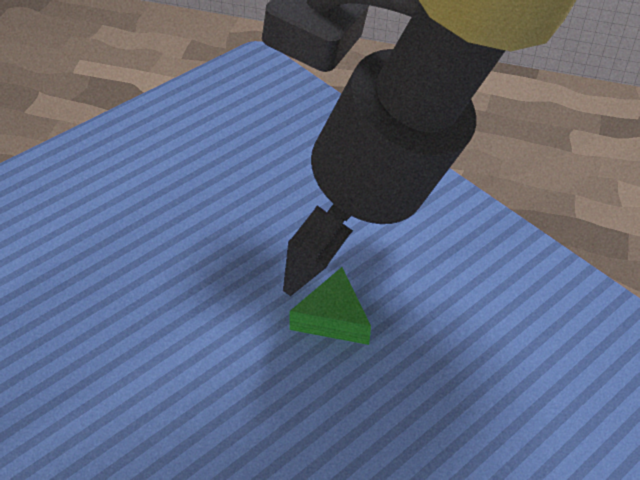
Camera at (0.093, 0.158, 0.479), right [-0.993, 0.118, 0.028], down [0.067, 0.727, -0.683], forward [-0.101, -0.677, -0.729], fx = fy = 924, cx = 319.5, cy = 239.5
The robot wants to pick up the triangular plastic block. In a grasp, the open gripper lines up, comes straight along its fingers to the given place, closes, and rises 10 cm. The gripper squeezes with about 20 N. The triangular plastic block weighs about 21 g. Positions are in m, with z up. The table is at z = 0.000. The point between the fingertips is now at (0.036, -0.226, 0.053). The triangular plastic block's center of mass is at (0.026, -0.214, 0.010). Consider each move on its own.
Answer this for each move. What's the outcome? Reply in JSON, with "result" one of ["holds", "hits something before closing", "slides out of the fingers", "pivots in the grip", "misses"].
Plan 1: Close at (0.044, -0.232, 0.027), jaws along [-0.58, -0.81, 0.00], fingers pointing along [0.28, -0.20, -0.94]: {"result": "misses"}
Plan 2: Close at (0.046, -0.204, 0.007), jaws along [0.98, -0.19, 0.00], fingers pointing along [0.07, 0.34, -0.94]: {"result": "hits something before closing"}
